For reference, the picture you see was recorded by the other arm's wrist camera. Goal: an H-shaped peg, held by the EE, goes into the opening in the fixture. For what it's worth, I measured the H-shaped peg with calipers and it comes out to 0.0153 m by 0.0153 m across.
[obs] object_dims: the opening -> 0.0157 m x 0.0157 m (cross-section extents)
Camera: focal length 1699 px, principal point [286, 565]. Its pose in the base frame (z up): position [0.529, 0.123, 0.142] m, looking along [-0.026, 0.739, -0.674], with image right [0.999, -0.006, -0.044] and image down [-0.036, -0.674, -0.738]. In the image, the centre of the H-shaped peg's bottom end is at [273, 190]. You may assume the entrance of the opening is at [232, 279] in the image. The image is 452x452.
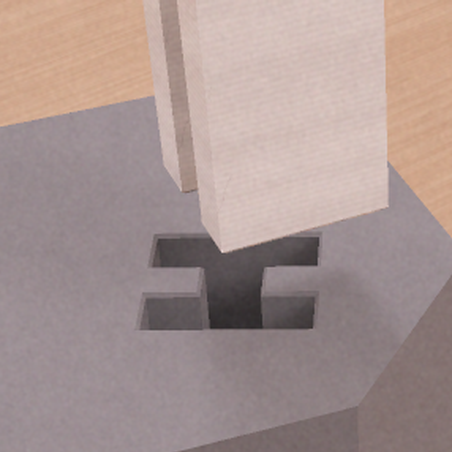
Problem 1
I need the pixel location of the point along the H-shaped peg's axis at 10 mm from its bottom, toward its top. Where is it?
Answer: [266, 88]

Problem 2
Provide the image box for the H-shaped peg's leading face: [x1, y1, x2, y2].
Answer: [172, 137, 379, 248]

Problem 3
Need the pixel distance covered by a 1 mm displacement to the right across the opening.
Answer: 10.8

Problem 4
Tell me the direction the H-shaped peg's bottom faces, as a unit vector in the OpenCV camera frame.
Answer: [0.06, 0.71, 0.71]

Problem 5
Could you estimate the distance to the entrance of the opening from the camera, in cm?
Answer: 16.0 cm

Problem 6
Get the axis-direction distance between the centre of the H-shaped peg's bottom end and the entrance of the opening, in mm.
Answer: 10

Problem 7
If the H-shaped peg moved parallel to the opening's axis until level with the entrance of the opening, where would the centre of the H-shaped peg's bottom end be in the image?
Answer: [279, 287]

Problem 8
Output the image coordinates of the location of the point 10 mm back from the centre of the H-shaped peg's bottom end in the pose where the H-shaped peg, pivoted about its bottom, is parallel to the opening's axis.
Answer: [268, 85]

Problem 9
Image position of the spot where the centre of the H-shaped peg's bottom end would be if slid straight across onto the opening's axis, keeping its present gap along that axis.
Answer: [224, 183]

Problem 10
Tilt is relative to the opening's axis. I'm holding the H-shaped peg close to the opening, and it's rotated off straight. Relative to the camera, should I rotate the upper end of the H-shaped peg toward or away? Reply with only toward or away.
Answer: away

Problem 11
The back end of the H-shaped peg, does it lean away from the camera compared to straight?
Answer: No

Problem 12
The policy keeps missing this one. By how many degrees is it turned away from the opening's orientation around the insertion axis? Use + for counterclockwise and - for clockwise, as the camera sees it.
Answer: 24°

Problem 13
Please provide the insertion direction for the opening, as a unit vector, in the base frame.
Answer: [0.00, 0.00, -1.00]

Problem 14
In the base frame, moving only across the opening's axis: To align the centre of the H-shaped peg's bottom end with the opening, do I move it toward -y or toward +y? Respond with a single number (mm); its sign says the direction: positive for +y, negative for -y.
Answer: 2

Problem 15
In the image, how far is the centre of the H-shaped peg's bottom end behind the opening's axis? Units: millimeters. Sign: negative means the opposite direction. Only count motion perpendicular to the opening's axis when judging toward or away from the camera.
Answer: -2

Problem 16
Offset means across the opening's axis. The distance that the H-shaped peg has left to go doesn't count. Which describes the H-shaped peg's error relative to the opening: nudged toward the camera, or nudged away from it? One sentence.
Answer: It's nudged toward the camera.

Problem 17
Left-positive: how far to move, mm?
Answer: 4 mm

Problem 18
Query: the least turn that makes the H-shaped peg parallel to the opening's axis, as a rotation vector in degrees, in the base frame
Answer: [-3, 1, 0]

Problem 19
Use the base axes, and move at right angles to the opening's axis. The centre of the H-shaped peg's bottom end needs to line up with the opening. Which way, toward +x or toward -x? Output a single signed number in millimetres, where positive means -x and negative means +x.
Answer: 4

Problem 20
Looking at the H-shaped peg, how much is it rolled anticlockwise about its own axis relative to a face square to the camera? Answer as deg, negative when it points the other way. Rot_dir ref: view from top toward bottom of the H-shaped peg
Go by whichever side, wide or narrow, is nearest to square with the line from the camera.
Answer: 19
